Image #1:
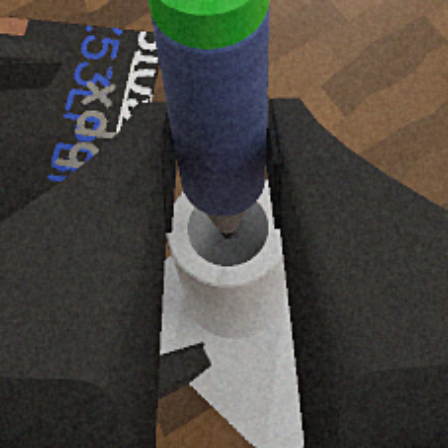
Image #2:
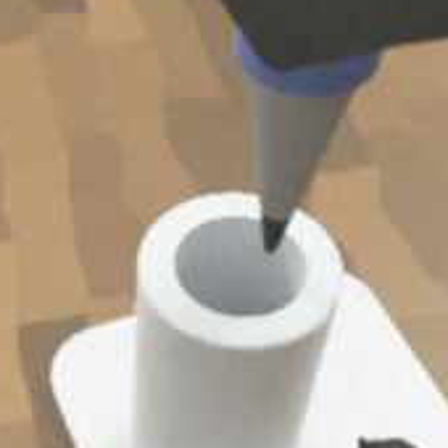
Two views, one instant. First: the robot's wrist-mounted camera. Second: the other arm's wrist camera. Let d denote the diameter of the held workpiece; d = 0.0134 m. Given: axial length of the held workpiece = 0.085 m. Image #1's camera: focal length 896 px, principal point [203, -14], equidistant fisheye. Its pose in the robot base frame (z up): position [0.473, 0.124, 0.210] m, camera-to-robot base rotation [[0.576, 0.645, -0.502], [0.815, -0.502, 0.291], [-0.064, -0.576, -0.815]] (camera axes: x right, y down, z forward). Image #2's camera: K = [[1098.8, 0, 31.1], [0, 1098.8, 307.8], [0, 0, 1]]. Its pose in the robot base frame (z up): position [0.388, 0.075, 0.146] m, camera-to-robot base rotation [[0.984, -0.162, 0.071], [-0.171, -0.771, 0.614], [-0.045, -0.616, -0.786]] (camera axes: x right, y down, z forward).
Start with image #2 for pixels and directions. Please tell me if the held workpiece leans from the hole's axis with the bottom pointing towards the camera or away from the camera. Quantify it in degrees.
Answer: towards, 1°

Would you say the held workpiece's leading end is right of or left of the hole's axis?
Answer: right

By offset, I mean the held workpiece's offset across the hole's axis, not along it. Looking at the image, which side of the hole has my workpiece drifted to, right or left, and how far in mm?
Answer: Right, 3.0 mm
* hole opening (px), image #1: [228, 227]
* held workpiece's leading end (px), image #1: [227, 235]
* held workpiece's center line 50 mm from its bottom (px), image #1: [218, 112]
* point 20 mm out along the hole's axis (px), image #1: [223, 188]
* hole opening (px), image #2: [240, 264]
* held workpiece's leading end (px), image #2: [270, 249]
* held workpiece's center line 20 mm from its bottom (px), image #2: [295, 113]
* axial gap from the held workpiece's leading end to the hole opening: 4.0 mm
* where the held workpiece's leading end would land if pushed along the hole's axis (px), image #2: [265, 272]
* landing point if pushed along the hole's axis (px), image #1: [228, 242]
